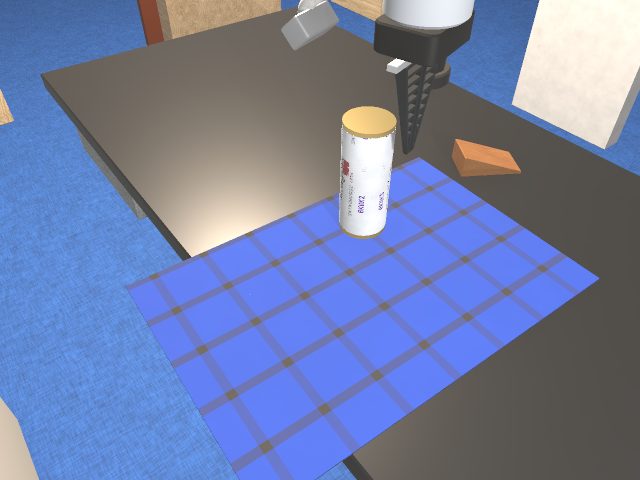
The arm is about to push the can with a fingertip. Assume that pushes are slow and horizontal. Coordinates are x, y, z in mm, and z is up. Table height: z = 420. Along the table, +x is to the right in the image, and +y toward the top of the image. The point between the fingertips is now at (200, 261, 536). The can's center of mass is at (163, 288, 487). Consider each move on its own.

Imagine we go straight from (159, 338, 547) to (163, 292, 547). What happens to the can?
It starts to tip over.

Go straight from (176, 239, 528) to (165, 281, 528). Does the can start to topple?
Yes.

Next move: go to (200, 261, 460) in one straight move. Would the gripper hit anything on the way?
No

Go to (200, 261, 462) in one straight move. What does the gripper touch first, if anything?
Nothing
